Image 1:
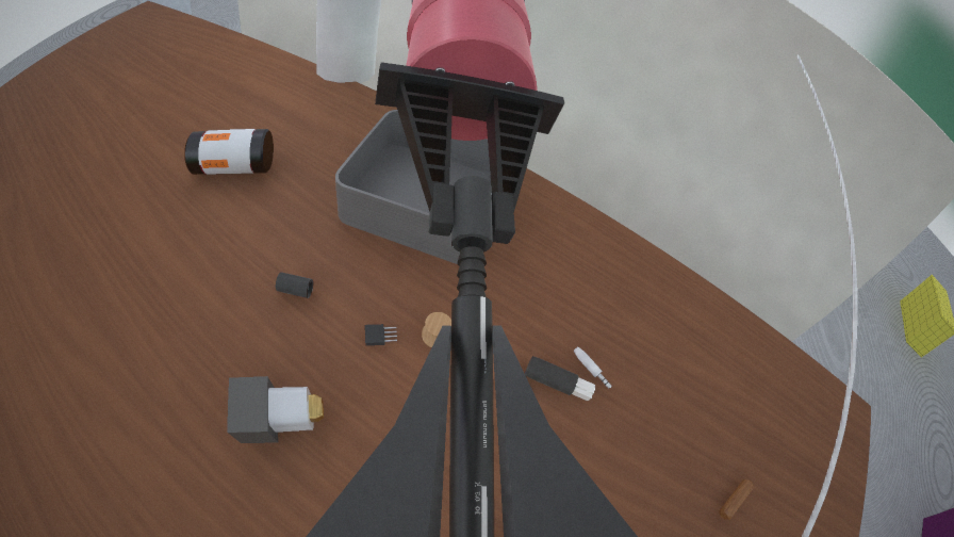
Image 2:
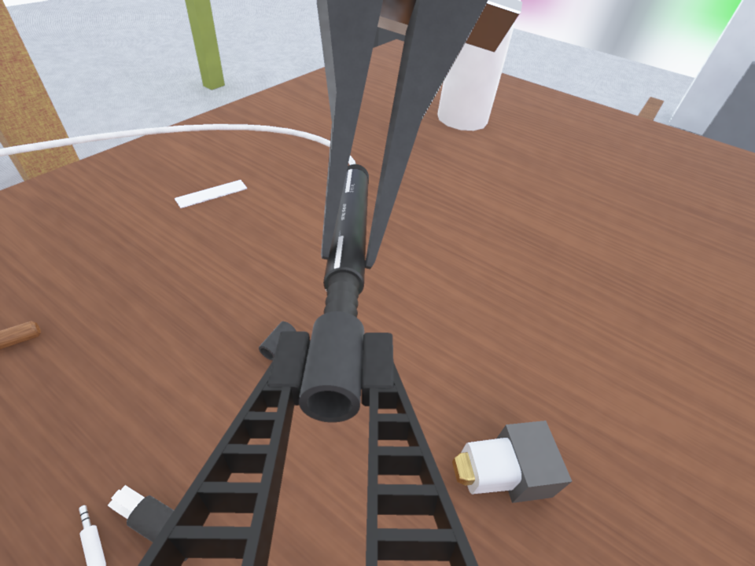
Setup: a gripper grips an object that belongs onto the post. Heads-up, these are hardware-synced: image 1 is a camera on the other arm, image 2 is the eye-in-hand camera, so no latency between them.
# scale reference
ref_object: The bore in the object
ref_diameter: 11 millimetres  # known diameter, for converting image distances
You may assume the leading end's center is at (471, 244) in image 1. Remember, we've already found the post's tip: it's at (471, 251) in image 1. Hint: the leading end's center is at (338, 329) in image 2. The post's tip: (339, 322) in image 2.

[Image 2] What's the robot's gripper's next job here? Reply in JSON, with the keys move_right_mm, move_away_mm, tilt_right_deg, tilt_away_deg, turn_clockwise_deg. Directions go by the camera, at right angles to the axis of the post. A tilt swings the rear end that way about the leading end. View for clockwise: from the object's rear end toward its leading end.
{"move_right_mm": 0.0, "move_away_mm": 0.0, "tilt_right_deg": 1, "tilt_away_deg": -2, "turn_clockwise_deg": 0}
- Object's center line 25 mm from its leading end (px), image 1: (472, 190)
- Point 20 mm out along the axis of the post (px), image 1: (471, 206)
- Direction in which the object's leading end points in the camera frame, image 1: [-0.01, 0.90, -0.44]
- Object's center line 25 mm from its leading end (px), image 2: (330, 400)
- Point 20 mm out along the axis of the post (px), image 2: (334, 373)
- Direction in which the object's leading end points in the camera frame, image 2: [0.02, -0.62, 0.79]
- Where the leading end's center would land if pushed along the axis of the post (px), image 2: (339, 322)
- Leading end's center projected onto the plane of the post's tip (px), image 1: (471, 251)
